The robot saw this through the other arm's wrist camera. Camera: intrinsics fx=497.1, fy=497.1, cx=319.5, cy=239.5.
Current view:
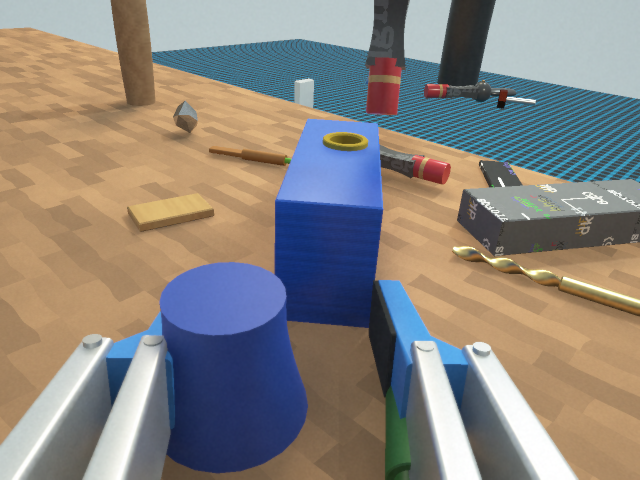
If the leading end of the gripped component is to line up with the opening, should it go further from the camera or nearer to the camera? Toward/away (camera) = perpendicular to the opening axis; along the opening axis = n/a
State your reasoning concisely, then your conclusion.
Tip at (381, 114), opening at (345, 138)
Gap along the axis ≈ 11.0 mm
Pushed straight in, it lands at (378, 139)
Its miss has a component of 1.9 px further from the camera
Scale that way ≈ 0.69 px/mm
Offset = 1.9 / 0.69 = 2.8 mm
Final answer: nearer
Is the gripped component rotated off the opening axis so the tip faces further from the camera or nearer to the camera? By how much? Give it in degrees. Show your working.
If it were straight, the gripped component would be seen about 76° from end-on
It's seen about 93° from end-on
Its back end leans 93 - 76 = 17° further from the camera, so its tip points nearer to the camera
Final answer: nearer, 17°
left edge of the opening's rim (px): (329, 137)
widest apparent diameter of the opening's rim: 31 px
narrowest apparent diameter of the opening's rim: 10 px
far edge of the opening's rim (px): (346, 133)
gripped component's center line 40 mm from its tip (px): (390, 14)
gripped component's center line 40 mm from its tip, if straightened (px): (392, 11)
